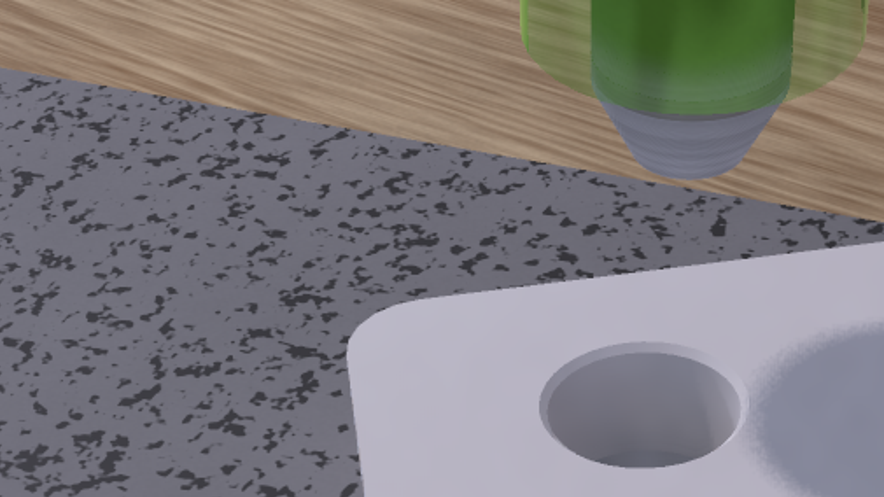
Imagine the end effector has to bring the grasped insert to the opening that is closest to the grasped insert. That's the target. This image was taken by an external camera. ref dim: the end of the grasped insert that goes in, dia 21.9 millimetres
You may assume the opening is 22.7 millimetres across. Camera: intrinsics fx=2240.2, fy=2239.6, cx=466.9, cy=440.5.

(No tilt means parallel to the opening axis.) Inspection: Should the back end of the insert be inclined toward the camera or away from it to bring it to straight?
The back end should be inclined 2° away from the camera.
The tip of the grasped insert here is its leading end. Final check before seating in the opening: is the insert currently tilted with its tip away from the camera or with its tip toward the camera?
It is tilted with its tip 2° away from the camera.
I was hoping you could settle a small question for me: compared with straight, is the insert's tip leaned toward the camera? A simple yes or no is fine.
No
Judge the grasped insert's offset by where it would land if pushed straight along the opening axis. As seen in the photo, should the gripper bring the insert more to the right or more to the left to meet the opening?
It should bring it more to the left.
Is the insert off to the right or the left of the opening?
It's off to the right.
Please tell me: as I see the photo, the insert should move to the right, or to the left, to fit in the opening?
To the left
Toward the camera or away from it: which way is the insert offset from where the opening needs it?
Away
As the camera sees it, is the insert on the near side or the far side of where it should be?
the far side
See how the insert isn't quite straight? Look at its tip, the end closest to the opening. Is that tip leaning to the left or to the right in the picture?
Left
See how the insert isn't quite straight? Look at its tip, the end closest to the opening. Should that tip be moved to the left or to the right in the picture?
Right
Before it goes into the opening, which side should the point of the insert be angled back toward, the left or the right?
It should be angled back toward the right.
